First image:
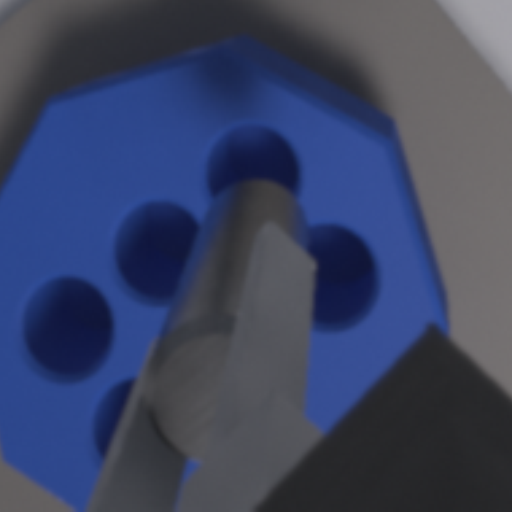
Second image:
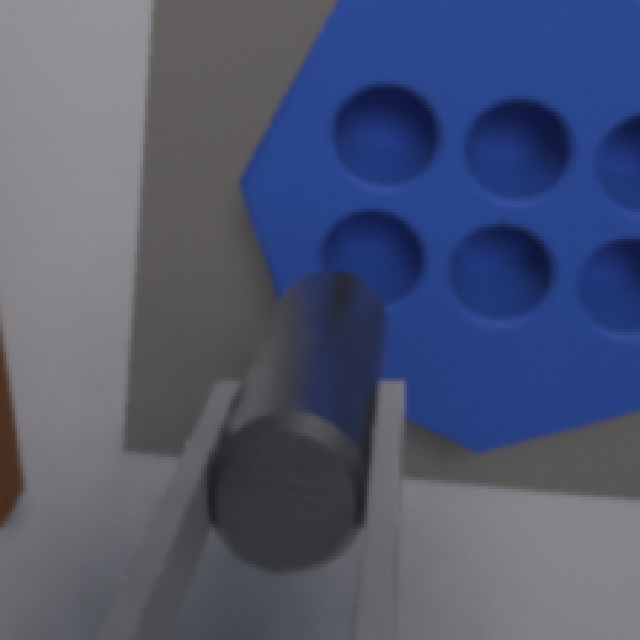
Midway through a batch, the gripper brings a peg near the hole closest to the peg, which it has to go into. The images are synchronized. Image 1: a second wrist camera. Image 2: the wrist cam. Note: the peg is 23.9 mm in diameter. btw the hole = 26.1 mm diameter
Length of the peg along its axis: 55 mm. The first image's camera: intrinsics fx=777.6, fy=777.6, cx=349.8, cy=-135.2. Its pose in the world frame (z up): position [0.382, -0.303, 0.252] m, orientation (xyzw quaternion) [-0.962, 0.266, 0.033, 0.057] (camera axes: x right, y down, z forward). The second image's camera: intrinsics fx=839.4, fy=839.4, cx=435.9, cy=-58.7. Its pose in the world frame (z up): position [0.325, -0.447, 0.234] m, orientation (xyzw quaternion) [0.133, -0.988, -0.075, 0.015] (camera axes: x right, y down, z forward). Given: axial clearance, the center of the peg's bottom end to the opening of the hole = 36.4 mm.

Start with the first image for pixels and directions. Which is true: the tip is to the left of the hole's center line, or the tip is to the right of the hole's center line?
right
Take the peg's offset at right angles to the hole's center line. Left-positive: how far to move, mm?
9.4 mm
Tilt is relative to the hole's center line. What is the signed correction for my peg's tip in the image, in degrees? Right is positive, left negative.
6.1°
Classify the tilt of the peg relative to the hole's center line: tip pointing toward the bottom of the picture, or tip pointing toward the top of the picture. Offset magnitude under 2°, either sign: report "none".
up
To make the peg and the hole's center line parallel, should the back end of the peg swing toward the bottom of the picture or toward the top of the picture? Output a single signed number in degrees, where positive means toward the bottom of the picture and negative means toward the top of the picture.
-5.6
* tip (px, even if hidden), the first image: x=256, y=228
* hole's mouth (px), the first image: x=250, y=174
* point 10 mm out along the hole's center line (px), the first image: x=242, y=186
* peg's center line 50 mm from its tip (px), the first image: x=222, y=375
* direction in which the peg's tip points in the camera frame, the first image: [-0.01, 0.00, 1.00]
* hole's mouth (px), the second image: x=371, y=263
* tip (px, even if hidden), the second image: x=331, y=322
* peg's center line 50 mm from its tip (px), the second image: x=291, y=478
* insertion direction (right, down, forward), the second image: [-0.01, -0.15, 0.99]
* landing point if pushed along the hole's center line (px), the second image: x=347, y=235
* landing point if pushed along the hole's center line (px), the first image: x=284, y=179
